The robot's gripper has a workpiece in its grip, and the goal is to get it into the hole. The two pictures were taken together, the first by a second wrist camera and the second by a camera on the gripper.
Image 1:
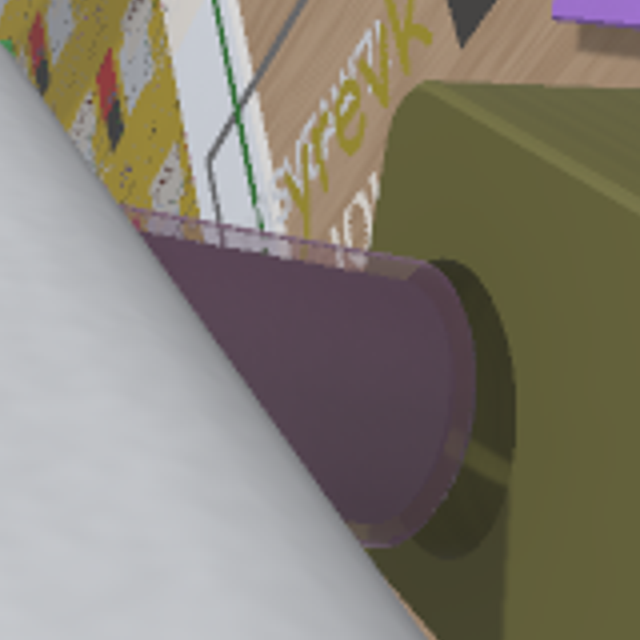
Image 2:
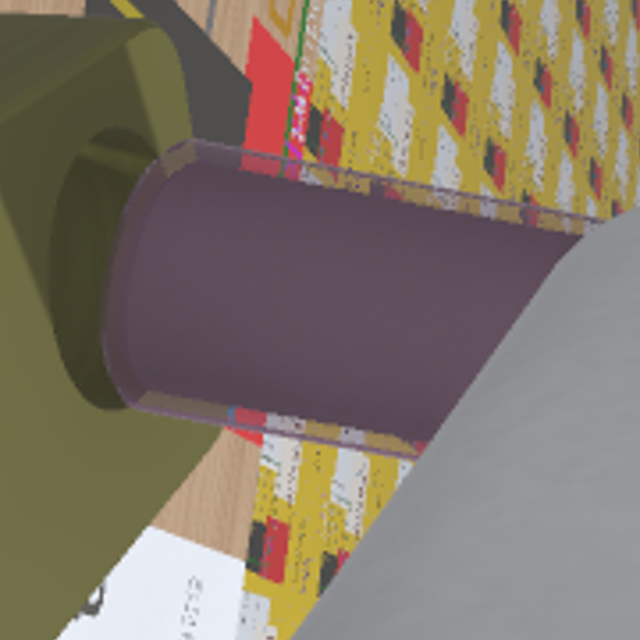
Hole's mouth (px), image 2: (120, 269)
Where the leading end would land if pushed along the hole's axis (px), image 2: (120, 271)

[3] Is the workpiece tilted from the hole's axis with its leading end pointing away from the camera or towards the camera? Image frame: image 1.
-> Away

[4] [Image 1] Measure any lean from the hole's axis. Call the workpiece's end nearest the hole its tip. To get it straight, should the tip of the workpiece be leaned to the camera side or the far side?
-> Lean it 5° to the camera side.

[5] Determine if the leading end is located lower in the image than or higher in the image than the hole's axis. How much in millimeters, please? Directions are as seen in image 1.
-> 0 mm
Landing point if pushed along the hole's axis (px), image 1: (441, 406)
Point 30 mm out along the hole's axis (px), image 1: (71, 394)
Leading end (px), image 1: (401, 404)

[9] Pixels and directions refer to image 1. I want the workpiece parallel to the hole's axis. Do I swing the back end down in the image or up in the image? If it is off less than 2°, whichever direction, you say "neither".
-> Down

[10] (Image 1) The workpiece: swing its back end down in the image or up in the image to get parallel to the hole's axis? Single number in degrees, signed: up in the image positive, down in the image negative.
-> -8
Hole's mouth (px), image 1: (441, 408)
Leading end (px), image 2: (159, 272)
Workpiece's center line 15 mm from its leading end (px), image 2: (336, 306)
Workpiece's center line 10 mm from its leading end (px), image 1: (283, 383)
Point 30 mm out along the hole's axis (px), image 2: (474, 283)

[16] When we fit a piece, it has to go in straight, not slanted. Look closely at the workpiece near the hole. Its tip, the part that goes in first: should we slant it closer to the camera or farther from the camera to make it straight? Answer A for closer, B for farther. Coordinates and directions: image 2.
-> B

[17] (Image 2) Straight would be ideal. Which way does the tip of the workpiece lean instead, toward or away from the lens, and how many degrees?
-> Toward the lens, 3°

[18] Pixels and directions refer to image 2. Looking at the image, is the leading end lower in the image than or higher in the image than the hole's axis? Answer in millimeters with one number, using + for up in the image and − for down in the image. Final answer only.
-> 0
